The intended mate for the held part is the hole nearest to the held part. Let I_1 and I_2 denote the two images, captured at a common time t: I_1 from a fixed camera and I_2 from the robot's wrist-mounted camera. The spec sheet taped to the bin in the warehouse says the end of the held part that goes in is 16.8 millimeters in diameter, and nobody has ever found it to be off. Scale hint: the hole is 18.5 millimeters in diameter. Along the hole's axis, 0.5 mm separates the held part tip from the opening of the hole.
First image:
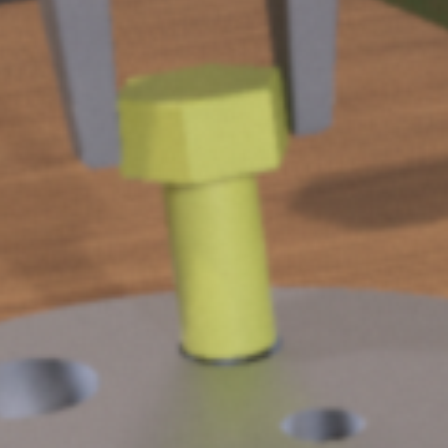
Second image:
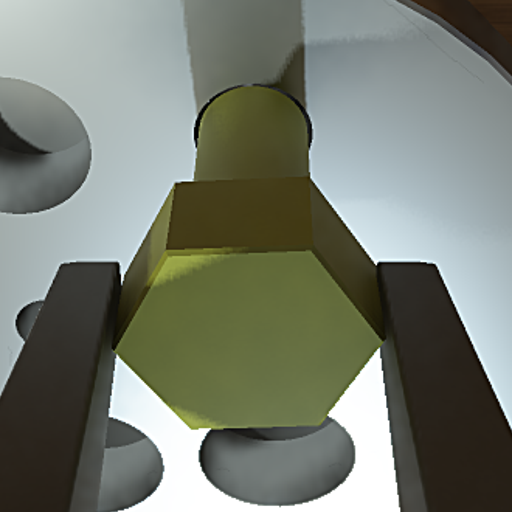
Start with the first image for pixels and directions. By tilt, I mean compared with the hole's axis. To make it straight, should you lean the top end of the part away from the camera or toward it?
toward
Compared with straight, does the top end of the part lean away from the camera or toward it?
away
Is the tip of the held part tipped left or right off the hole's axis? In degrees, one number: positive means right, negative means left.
2
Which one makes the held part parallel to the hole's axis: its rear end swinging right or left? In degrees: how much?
right, 2 degrees
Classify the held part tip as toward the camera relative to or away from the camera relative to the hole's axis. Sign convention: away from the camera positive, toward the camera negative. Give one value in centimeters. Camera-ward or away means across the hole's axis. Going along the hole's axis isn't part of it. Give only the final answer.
0.06
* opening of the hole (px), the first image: (230, 345)
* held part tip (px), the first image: (229, 341)
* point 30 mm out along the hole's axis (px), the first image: (214, 184)
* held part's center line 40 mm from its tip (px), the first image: (201, 125)
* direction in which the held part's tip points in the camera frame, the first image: [0.14, 0.98, 0.10]
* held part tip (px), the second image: (253, 133)
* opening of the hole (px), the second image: (253, 135)
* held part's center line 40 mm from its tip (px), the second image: (248, 302)
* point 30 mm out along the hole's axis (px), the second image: (254, 260)
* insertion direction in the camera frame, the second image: [0.00, -0.58, 0.82]
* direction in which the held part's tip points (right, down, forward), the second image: [0.02, -0.54, 0.84]
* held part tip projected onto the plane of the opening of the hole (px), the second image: (253, 132)
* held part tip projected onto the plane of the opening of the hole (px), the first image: (229, 344)
